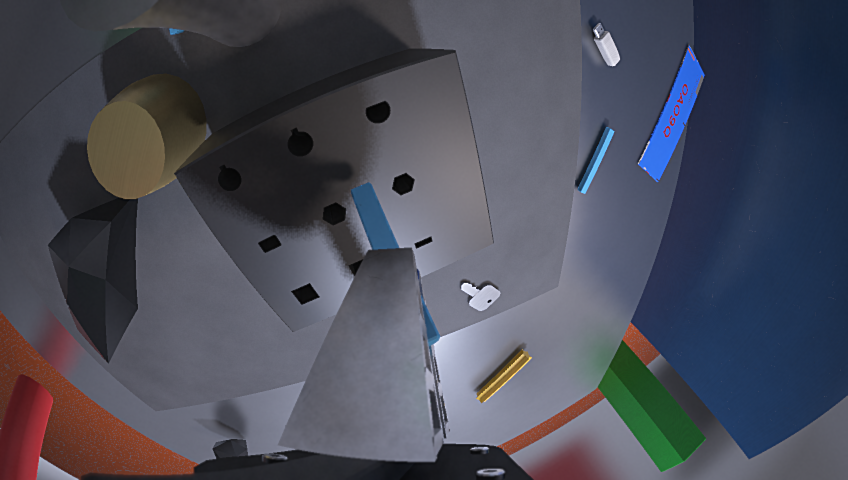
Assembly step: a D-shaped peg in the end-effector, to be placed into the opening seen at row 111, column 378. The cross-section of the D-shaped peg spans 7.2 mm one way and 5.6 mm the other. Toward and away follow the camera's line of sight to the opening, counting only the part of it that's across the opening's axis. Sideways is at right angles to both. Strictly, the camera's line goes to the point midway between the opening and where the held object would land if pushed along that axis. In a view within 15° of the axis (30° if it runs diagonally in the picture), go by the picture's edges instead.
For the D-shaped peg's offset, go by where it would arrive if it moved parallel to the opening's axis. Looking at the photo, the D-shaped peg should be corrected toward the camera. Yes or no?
Yes
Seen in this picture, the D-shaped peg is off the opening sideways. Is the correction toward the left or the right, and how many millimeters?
Toward the right, 17.3 mm
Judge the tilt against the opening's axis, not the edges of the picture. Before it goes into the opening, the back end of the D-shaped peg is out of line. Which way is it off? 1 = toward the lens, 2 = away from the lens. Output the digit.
2
